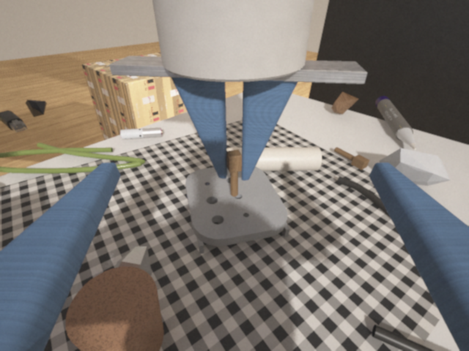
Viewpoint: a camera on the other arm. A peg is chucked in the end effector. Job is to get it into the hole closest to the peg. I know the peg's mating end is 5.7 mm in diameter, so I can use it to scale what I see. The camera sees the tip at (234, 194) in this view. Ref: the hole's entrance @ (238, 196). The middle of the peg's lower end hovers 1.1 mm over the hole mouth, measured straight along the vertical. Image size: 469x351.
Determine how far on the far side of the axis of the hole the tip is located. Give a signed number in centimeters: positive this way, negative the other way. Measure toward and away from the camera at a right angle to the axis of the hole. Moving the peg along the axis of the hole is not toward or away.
0.01
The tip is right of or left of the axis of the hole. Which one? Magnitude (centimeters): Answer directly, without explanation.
Left, 0.31 cm
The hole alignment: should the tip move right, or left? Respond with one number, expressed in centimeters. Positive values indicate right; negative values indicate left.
0.31
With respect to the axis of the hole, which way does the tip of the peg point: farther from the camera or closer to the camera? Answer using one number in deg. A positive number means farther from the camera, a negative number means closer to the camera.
-1
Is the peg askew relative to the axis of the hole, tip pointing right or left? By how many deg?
Right, 2°
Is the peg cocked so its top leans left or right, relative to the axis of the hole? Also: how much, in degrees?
Left, 2°
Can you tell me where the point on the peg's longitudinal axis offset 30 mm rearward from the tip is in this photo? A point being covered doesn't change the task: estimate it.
(234, 161)
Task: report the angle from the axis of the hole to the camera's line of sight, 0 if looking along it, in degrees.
49°
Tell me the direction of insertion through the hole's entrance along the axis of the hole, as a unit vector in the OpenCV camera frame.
[-0.04, 0.80, 0.59]
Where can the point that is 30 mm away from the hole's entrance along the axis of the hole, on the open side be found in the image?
(240, 163)
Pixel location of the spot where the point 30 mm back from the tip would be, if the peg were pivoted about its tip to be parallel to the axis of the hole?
(235, 162)
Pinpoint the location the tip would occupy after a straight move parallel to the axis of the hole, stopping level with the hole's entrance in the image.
(234, 196)
